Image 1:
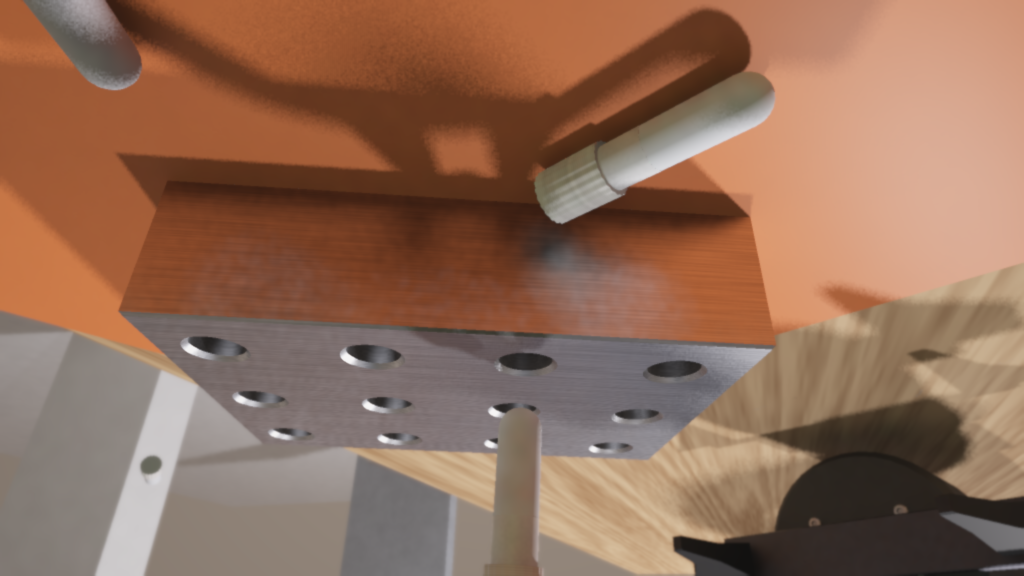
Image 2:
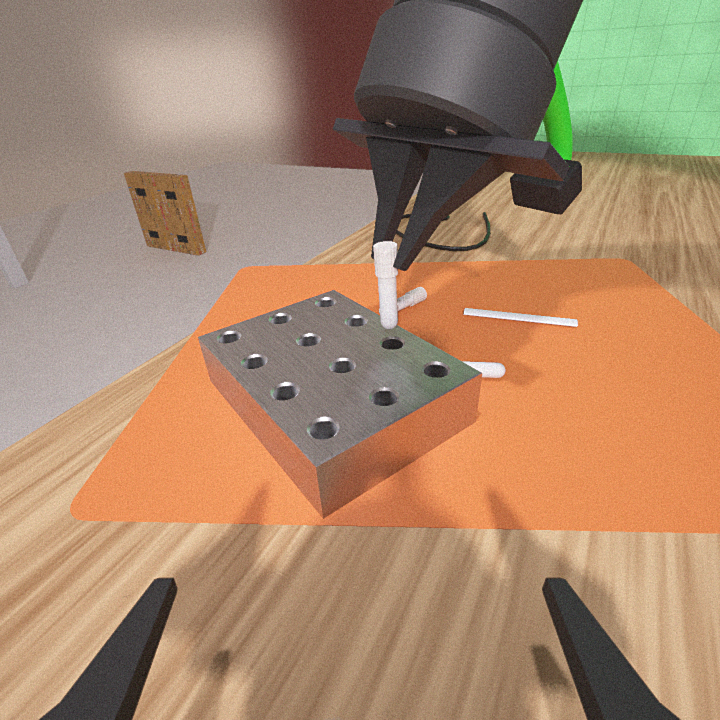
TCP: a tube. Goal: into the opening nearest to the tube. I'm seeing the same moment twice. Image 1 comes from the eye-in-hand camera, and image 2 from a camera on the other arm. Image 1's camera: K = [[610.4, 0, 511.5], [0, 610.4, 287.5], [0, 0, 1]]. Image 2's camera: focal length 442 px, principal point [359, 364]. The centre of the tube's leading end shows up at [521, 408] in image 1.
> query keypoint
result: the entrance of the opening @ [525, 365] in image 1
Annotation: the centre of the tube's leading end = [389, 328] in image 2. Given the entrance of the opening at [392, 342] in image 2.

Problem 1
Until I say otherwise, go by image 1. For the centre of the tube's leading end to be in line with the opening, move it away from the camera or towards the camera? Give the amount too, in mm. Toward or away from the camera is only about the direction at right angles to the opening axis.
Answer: towards, 1.2 mm
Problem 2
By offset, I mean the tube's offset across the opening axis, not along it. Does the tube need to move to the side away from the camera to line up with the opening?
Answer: No
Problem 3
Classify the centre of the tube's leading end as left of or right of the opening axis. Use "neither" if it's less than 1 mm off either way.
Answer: neither
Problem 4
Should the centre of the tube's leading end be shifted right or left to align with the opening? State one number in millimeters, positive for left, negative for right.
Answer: -0.8
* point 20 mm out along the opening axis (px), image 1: [524, 461]
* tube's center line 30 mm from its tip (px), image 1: [513, 569]
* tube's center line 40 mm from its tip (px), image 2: [385, 252]
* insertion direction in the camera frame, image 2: [0.04, 0.83, 0.56]
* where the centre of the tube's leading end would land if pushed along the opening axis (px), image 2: [389, 343]
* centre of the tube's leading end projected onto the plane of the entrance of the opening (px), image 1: [521, 367]
